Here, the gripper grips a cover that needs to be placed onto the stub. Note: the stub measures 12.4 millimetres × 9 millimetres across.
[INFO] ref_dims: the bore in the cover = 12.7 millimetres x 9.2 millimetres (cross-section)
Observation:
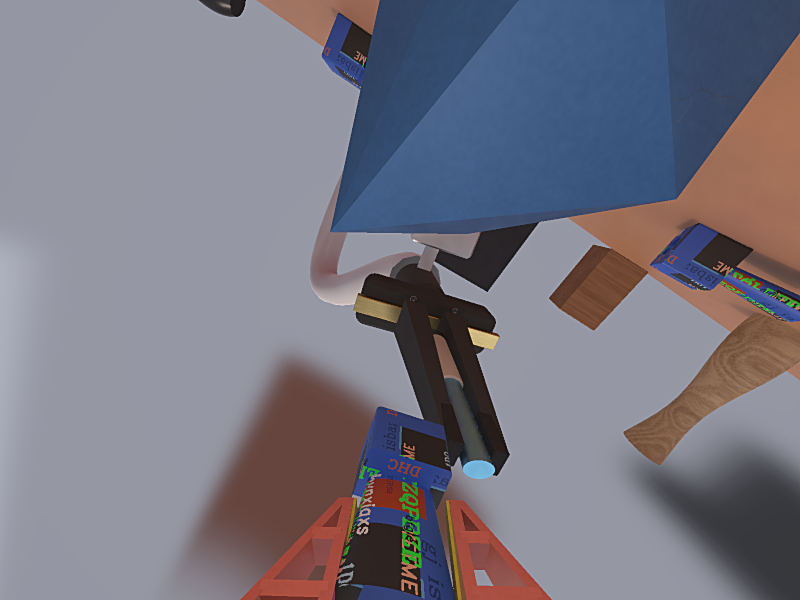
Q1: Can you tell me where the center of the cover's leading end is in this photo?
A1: [402, 440]
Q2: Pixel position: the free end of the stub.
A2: [478, 469]
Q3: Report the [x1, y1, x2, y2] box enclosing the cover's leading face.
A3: [360, 404, 445, 473]
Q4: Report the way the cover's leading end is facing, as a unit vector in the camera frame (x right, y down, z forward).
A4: [0.03, -0.23, 0.97]
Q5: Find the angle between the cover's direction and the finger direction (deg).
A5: 8.8°
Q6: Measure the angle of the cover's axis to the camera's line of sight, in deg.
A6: 37.0°
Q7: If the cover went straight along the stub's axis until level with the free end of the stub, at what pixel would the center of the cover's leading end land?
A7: [401, 434]
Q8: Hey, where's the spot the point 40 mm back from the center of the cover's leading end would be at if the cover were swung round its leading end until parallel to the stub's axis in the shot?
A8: [413, 582]
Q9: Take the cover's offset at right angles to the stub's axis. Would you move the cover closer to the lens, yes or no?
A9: No
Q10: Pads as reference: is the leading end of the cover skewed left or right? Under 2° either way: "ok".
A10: ok
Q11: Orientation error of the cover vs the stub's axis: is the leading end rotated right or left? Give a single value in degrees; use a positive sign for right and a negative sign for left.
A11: 3.1
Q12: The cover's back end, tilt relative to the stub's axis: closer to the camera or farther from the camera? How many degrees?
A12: Closer, 8.5°
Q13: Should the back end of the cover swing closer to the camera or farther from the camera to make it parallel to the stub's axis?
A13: Farther
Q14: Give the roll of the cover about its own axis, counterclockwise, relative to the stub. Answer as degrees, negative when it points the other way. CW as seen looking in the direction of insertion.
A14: -0.2
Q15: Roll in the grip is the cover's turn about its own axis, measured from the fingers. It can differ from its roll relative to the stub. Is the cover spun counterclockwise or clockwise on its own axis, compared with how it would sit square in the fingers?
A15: Clockwise
